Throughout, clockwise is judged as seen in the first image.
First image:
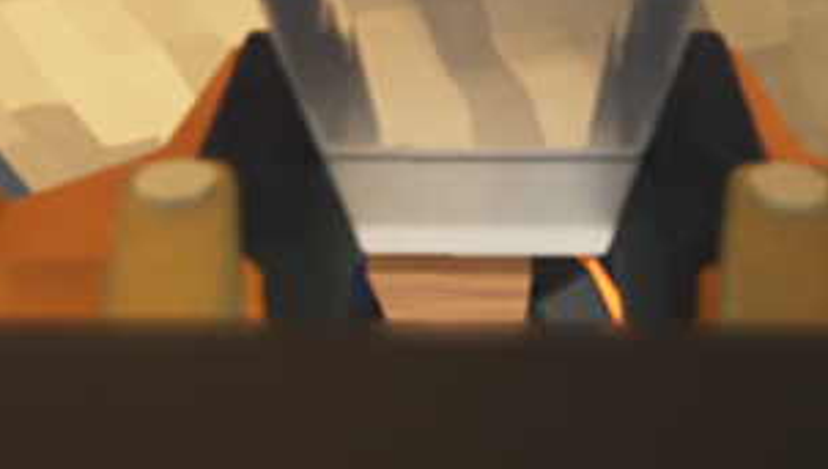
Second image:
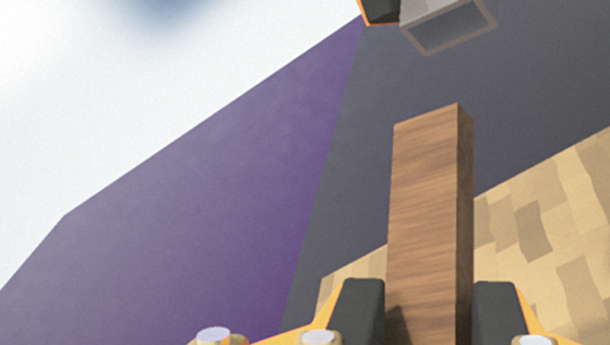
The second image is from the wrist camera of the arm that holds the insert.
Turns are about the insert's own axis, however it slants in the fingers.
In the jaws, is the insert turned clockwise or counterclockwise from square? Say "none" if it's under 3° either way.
clockwise

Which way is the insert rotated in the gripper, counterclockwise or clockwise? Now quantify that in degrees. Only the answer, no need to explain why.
clockwise, 32°
